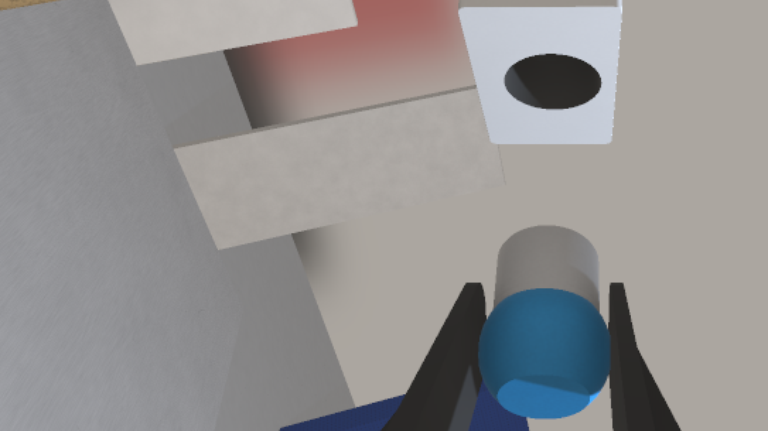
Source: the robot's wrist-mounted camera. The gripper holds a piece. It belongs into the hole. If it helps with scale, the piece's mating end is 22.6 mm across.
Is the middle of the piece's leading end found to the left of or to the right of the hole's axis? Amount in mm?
left, 0.3 mm
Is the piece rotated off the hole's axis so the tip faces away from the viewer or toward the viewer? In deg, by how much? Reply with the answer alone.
away, 19.9 degrees
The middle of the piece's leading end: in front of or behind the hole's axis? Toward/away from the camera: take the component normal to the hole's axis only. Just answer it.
in front
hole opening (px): (552, 83)
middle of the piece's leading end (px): (548, 257)
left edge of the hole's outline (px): (504, 82)
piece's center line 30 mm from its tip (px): (544, 373)
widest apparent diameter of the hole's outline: 97 px
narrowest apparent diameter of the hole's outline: 55 px
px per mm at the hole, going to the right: 4.0
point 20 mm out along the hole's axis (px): (551, 154)
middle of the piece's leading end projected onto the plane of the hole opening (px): (551, 71)
